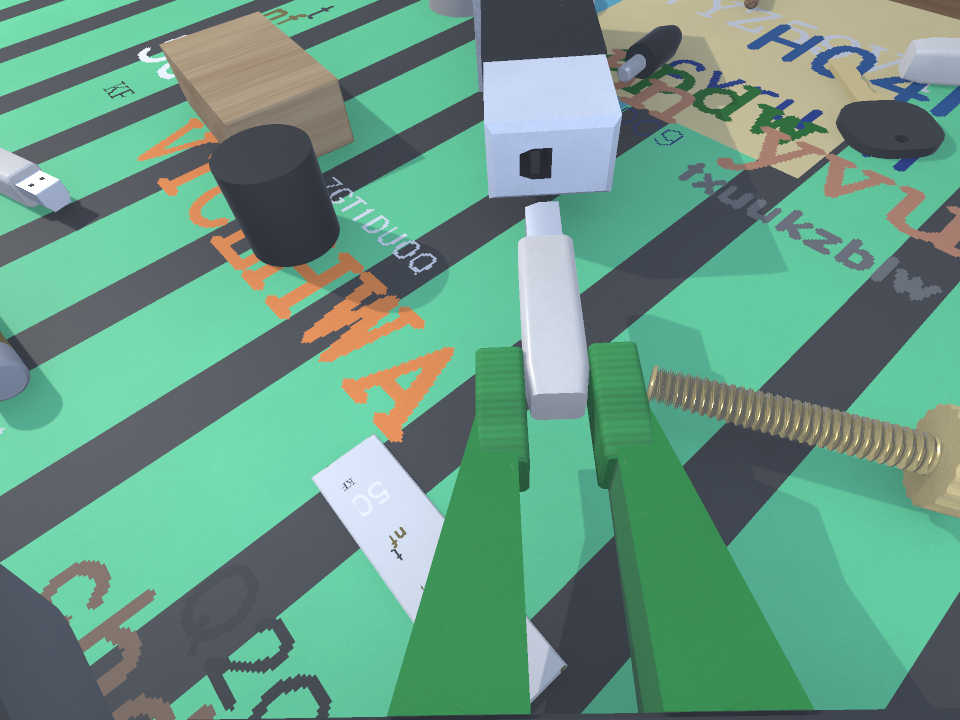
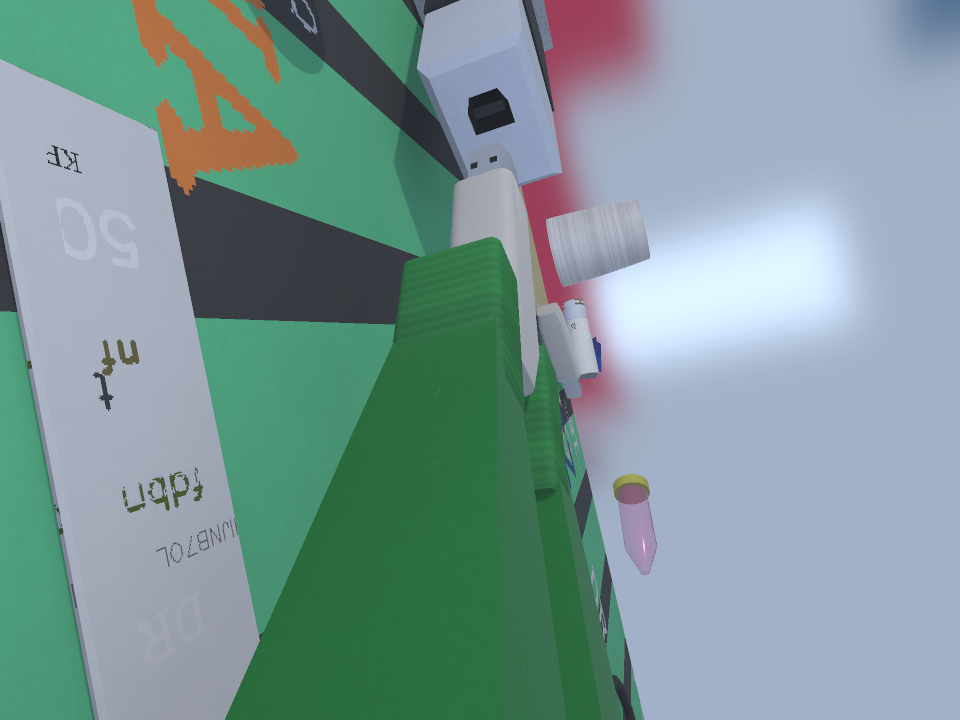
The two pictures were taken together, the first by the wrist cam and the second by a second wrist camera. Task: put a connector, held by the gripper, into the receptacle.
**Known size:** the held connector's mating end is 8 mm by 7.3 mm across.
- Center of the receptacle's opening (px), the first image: (535, 164)
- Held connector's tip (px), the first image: (541, 215)
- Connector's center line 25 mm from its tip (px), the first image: (548, 297)
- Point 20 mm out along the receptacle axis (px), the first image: (541, 217)
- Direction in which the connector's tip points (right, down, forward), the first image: [0.00, -0.81, 0.59]
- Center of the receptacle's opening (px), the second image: (489, 111)
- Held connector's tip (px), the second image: (490, 163)
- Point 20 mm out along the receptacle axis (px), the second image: (490, 164)
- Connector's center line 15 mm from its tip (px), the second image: (491, 211)
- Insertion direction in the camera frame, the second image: [0.00, -0.77, 0.64]
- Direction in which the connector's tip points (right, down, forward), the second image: [0.00, -0.76, 0.65]
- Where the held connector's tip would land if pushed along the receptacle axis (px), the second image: (489, 112)
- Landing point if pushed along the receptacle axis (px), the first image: (536, 164)
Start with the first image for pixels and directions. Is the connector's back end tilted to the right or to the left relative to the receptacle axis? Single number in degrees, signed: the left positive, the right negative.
0
